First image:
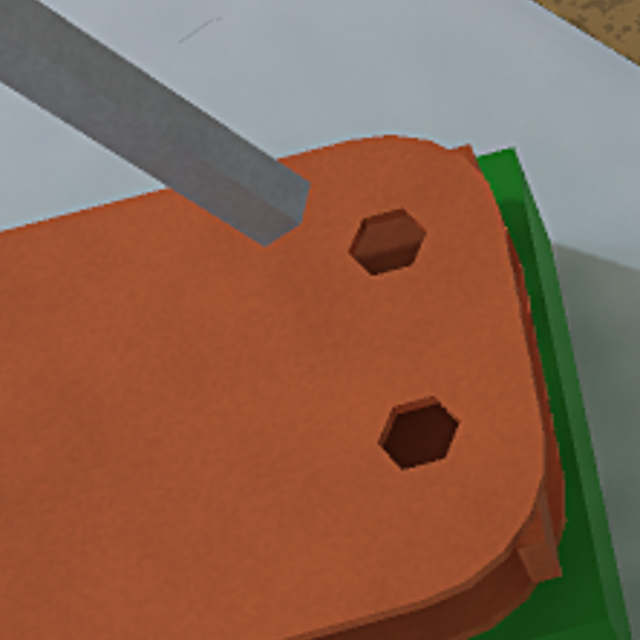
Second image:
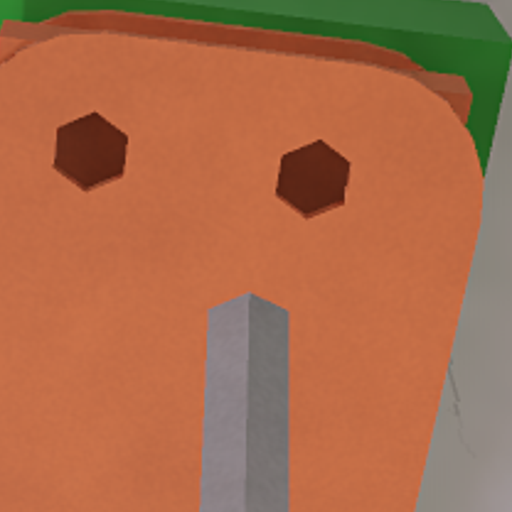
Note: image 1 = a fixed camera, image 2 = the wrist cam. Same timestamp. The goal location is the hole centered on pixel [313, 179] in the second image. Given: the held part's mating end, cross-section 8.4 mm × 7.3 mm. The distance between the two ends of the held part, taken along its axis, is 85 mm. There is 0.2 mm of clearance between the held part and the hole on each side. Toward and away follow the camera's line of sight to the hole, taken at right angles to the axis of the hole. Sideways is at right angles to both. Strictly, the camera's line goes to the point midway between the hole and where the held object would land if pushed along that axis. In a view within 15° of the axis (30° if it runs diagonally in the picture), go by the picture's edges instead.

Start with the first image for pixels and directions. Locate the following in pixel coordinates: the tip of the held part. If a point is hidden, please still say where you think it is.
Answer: (277, 208)

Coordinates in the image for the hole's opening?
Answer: (418, 432)

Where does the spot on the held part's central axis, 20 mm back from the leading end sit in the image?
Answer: (143, 121)

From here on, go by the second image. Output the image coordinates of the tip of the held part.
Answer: (247, 324)

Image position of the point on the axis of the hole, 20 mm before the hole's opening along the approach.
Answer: (325, 238)

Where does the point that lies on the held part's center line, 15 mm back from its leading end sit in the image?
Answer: (245, 438)

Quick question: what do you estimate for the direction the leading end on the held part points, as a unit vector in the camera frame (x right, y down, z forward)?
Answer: [0.07, -0.78, 0.63]

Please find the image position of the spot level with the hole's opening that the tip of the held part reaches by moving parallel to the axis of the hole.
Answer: (238, 209)

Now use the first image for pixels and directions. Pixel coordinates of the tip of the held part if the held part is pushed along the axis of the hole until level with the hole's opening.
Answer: (369, 382)

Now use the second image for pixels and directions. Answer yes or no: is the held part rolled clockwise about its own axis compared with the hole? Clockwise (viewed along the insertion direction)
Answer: no

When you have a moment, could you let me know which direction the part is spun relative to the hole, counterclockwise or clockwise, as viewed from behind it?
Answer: Counterclockwise

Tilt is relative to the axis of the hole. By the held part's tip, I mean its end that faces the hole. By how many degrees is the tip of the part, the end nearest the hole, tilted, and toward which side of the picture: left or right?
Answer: 5° to the right

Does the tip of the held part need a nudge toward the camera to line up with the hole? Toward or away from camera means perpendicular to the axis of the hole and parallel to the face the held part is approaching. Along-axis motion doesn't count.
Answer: yes

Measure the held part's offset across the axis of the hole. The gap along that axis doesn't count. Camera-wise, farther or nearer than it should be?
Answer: Farther

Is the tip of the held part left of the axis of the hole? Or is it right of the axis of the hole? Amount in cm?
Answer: 0.83 cm left

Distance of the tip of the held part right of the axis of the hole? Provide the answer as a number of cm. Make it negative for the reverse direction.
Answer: -0.83

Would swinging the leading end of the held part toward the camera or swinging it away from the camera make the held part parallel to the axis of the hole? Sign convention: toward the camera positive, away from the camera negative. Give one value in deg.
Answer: -20
